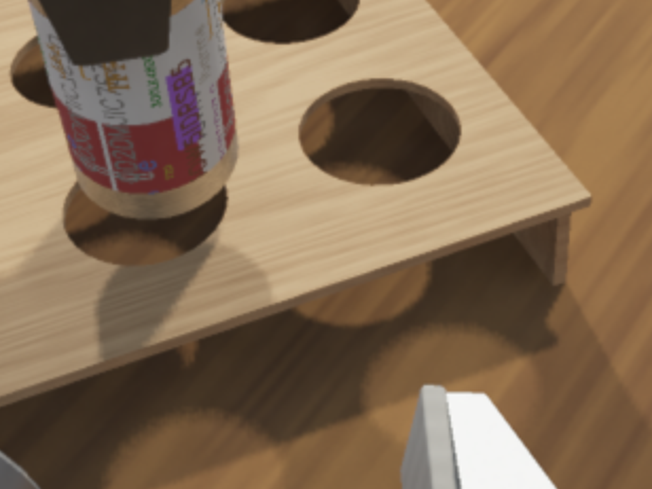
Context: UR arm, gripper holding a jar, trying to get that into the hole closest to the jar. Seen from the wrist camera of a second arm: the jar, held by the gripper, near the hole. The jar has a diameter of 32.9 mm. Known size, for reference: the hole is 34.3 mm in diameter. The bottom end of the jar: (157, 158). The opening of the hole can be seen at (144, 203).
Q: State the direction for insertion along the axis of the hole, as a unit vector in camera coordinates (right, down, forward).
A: [0.12, 0.78, 0.61]

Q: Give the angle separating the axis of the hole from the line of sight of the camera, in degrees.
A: 47°

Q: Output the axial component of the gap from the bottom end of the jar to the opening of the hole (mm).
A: 12.0 mm

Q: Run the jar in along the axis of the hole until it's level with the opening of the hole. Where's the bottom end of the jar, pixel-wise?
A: (165, 201)

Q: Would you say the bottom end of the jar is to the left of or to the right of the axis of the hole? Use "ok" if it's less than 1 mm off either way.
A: right

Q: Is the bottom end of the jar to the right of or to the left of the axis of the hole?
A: right

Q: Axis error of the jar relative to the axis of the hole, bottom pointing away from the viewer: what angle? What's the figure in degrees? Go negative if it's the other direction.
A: +8

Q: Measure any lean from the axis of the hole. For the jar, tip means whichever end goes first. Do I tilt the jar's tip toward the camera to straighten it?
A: Yes.
